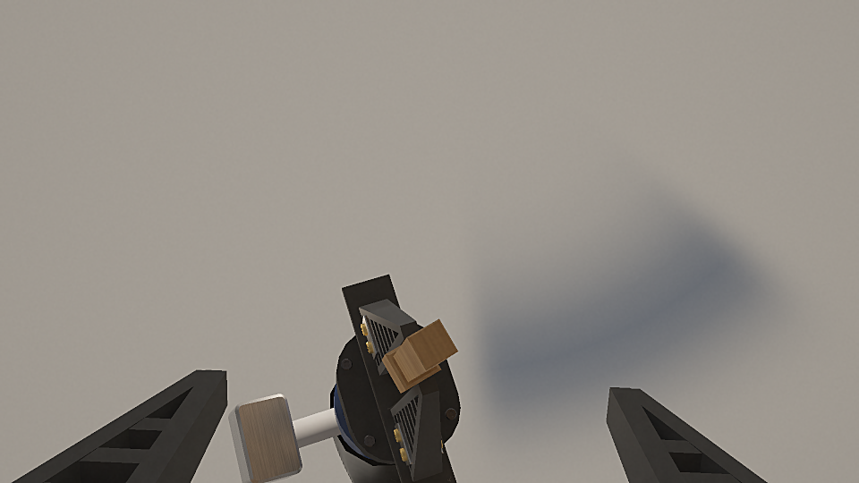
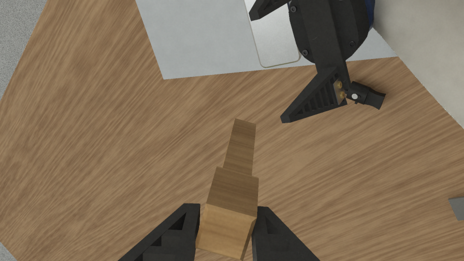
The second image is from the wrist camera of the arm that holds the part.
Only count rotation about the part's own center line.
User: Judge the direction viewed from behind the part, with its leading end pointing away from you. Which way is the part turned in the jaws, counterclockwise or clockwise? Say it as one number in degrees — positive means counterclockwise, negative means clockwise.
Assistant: -13
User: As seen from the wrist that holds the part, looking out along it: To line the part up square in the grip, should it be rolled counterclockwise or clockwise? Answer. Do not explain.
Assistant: Counterclockwise
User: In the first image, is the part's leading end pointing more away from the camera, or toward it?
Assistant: Toward
